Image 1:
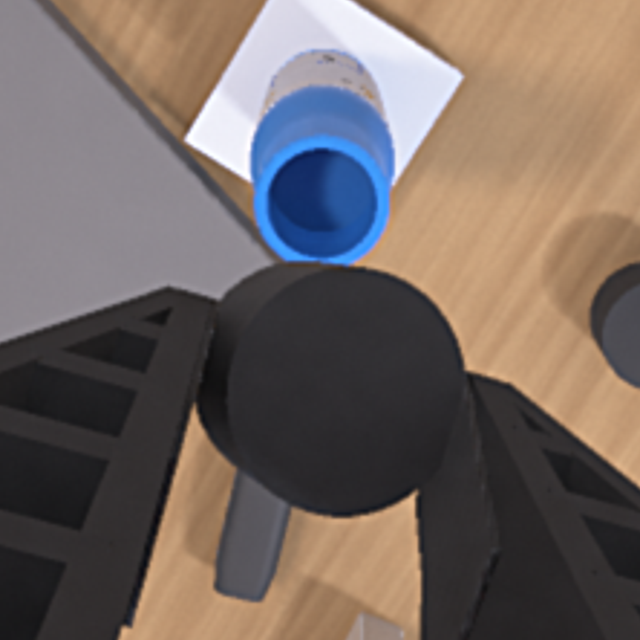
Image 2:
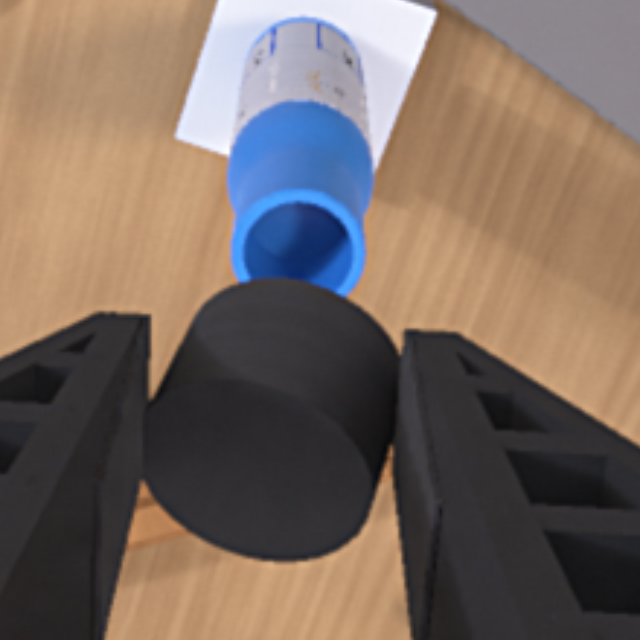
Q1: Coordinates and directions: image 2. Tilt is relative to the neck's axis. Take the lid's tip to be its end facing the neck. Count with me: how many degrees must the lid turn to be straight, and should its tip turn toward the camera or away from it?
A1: 15 degrees, away from the camera.

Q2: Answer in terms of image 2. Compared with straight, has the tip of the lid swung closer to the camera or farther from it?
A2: closer

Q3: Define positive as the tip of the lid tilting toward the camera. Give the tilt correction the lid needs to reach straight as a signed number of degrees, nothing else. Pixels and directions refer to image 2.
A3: -15

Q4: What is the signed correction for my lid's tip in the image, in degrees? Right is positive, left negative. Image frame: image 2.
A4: -14°

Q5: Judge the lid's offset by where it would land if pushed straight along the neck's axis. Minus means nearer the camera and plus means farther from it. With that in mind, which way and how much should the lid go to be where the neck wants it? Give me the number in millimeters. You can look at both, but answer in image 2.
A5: +6.9 mm

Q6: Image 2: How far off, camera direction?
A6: 6.9 mm too close to the camera.
